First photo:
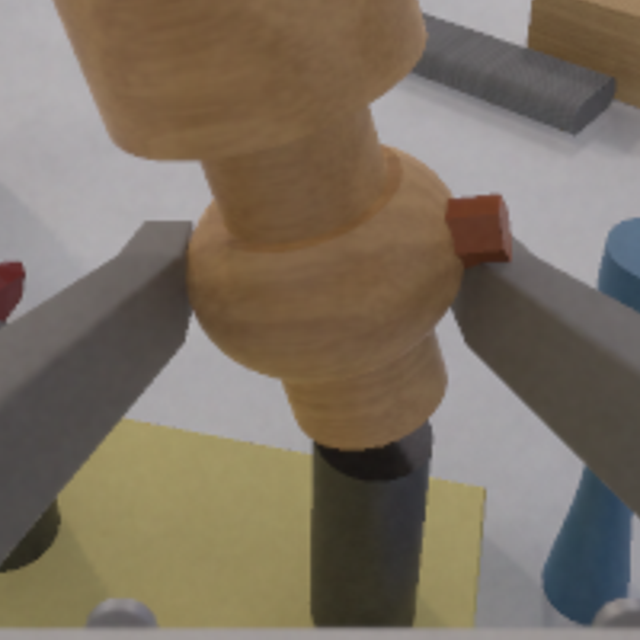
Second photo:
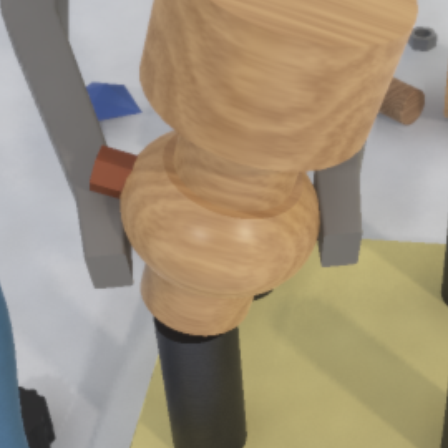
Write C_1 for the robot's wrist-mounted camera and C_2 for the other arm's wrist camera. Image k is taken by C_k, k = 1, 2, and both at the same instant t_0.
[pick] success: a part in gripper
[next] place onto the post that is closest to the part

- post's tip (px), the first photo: (372, 432)
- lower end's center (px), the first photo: (369, 389)
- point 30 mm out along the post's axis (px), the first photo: (380, 303)
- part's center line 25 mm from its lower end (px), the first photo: (331, 275)
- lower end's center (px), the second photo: (195, 293)
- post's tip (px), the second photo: (195, 313)
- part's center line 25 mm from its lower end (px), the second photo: (218, 222)
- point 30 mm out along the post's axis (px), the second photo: (184, 223)
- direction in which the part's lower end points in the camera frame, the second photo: [-0.32, 0.71, 0.63]
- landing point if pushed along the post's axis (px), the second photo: (198, 318)
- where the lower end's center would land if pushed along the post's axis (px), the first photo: (367, 424)

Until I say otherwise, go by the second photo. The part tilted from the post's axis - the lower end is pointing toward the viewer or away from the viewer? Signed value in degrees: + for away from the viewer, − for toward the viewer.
6

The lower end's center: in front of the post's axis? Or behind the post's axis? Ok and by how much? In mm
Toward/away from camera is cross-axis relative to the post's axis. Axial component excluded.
2 mm in front

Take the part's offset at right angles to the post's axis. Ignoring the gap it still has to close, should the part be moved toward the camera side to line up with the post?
No
